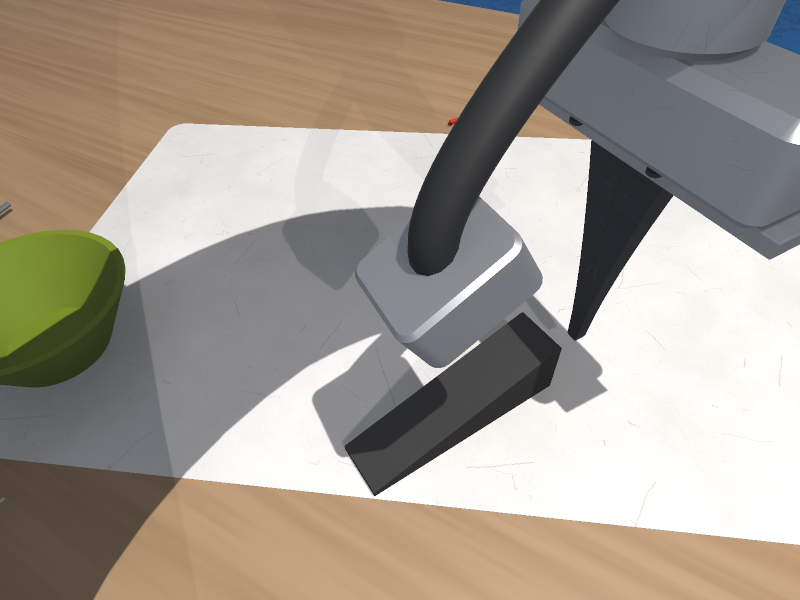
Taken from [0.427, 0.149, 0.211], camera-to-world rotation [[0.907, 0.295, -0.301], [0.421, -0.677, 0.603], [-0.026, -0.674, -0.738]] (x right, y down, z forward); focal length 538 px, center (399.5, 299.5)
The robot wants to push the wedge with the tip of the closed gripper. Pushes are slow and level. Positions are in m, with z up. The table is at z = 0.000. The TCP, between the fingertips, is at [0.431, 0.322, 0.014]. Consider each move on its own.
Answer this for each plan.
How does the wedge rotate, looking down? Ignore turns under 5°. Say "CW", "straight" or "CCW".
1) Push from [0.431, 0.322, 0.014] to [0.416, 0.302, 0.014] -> straight
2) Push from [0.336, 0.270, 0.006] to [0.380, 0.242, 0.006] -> CCW
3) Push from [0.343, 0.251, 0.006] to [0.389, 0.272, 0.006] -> CCW
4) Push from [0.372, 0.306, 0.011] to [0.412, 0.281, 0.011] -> CW
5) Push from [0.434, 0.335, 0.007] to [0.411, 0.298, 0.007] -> straight
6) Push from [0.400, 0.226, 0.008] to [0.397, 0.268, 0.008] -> CW
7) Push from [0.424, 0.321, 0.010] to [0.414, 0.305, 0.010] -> straight
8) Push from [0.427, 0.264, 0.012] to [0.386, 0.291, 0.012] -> CCW
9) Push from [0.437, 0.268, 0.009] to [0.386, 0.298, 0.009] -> CCW
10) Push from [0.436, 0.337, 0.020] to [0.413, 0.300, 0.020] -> straight
